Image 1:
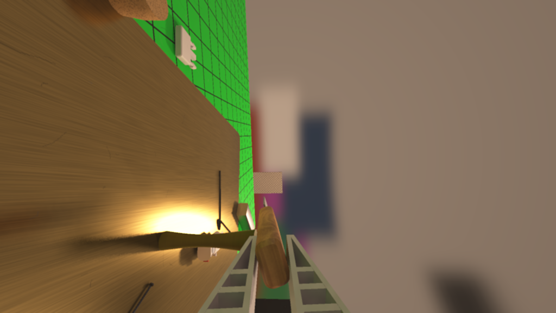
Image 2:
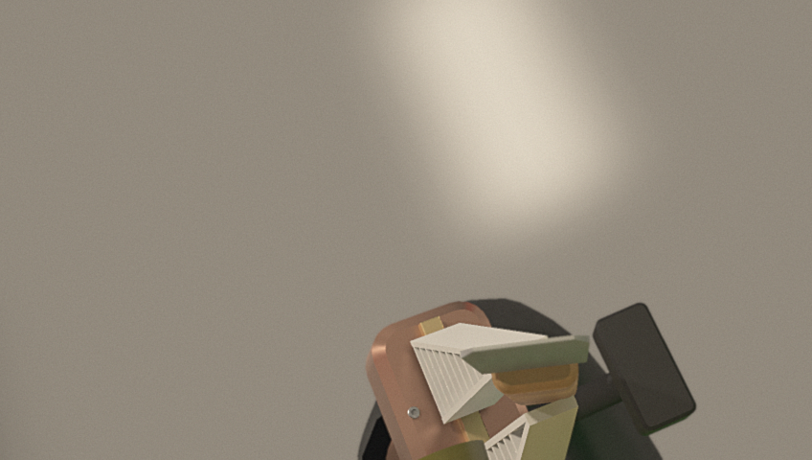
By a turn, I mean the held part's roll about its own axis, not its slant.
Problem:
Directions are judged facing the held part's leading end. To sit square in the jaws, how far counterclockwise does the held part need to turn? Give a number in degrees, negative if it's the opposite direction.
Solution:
16
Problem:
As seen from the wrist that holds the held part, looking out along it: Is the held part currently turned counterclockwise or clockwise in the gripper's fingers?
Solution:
Counterclockwise
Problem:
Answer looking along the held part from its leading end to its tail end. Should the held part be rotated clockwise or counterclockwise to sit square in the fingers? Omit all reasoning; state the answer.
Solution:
Counterclockwise
